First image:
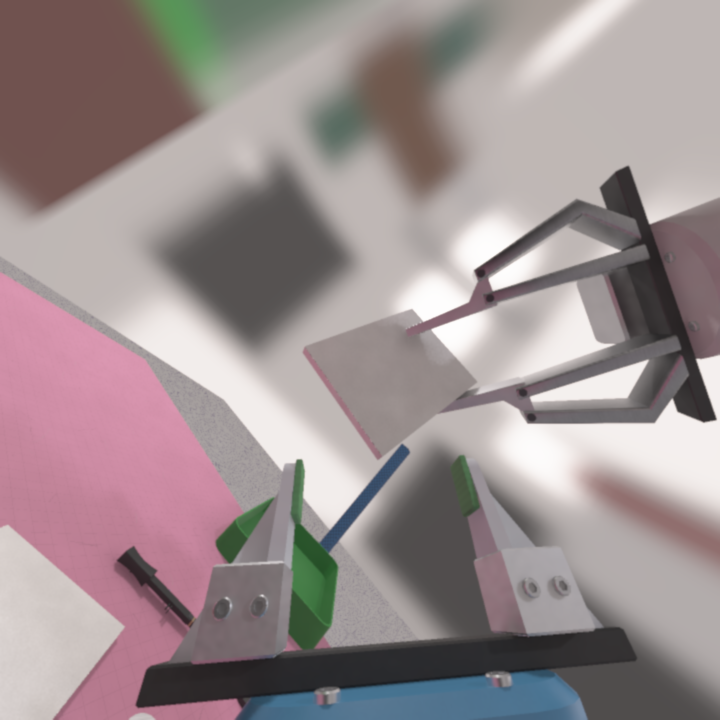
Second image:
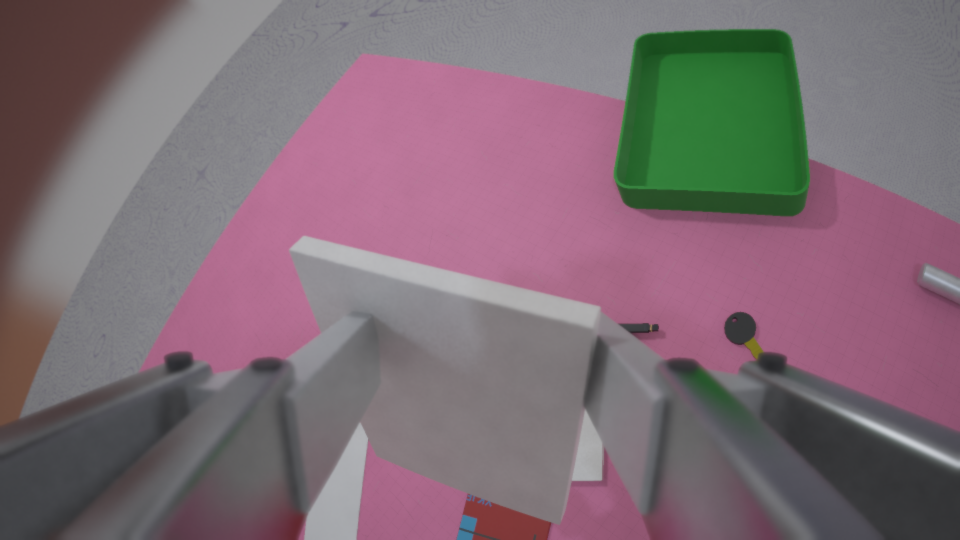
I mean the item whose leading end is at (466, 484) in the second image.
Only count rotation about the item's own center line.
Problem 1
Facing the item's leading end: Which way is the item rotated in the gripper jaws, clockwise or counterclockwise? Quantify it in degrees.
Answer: 24° counterclockwise
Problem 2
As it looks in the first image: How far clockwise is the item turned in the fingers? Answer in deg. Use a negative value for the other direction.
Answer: -24
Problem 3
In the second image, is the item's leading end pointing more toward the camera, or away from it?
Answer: away
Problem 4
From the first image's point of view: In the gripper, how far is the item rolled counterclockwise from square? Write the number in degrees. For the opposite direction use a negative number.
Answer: 24
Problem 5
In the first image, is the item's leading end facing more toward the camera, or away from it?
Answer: toward
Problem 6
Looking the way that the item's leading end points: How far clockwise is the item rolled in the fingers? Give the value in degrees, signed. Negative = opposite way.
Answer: 24
